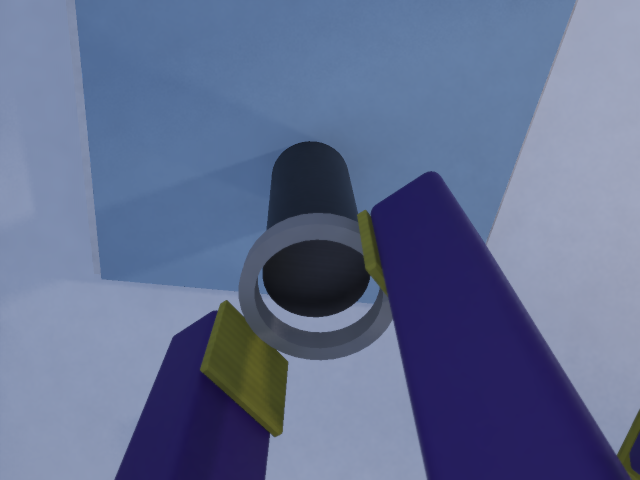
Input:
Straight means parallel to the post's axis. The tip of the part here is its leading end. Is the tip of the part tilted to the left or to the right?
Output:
The tip is tilted to the right.
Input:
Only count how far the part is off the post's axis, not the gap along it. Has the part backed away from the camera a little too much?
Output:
No
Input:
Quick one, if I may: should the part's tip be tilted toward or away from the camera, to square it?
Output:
Toward
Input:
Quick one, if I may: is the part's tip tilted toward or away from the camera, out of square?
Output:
Away
